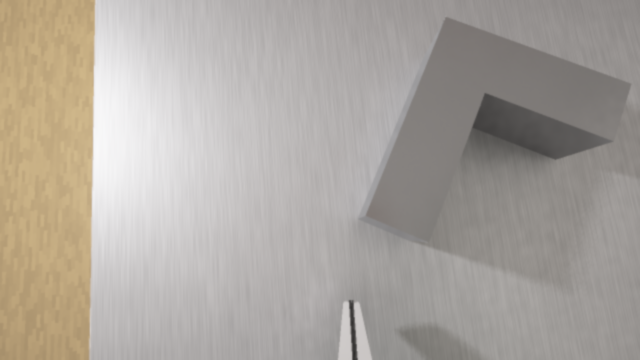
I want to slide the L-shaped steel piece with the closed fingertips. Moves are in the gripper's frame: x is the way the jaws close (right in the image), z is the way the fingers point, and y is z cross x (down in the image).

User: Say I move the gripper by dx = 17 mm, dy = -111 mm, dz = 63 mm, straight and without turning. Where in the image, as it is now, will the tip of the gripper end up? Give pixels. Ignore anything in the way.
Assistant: (394, 5)

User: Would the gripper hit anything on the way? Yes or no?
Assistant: Yes
